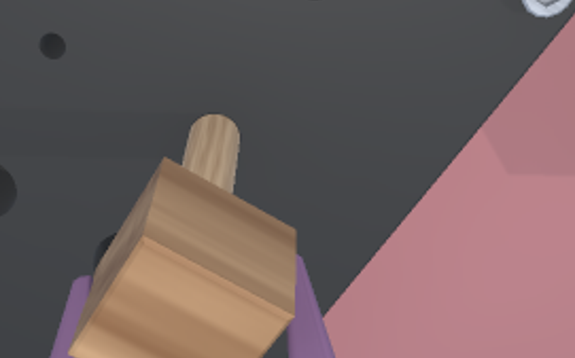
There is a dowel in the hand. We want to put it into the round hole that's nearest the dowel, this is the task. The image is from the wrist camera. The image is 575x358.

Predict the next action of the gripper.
It's lined up and straight, so push it straight in.
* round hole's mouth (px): [214, 137]
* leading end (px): [214, 138]
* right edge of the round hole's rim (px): [240, 142]
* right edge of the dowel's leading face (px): [239, 142]
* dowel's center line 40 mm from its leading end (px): [186, 289]
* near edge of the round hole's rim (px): [218, 113]
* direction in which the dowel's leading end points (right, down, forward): [0.11, -0.57, 0.81]
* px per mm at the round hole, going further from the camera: 6.3
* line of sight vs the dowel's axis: 25°
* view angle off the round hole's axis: 25°
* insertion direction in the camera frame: [0.10, -0.57, 0.81]
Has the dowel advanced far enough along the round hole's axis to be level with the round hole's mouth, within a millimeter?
yes
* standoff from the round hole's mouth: 0.2 mm
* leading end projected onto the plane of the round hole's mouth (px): [214, 137]
